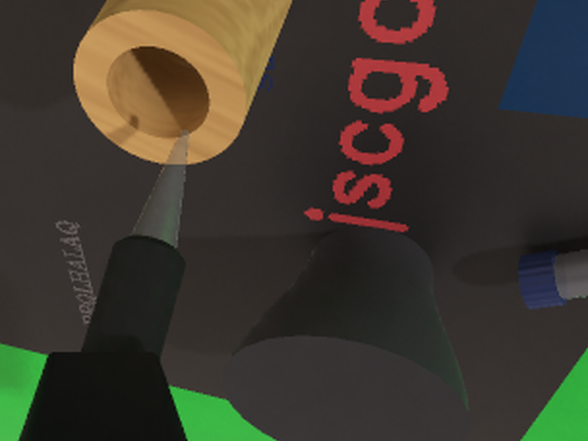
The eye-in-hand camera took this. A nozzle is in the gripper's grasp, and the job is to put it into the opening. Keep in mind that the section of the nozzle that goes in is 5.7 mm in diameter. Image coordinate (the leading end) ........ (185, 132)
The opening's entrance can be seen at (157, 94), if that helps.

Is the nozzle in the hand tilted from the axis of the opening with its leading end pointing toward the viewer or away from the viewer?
toward

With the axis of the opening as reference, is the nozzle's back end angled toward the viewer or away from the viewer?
away

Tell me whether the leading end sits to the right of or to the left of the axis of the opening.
right

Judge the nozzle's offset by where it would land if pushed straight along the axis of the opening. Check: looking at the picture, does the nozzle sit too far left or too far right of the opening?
Too far right

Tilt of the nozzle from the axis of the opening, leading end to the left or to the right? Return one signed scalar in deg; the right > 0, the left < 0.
-8

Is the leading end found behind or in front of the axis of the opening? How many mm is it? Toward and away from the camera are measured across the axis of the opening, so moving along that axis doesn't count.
in front, 2.6 mm

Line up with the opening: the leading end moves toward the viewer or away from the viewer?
away
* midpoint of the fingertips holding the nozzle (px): (103, 393)
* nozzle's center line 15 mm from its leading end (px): (152, 245)
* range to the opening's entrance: 9.6 cm
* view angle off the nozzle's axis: 59°

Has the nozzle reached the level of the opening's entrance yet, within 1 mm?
no
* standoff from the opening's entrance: 6.5 mm
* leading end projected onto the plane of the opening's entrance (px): (200, 98)
